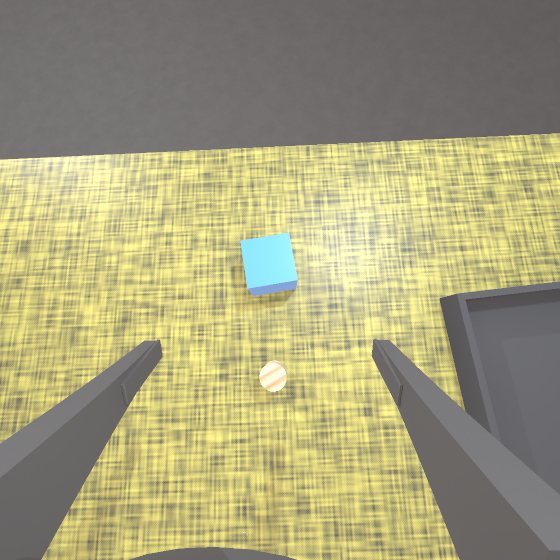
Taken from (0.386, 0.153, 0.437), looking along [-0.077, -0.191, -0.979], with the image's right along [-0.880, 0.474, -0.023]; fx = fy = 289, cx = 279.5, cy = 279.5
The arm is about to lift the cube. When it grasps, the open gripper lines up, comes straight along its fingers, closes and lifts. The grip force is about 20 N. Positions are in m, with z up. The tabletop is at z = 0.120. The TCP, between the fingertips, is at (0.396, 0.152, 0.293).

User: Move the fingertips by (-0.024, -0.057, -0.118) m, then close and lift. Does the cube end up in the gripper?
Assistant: No.

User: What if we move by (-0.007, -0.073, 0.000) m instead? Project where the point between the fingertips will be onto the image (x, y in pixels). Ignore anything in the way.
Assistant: (214, 217)

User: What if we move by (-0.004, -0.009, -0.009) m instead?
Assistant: (266, 327)
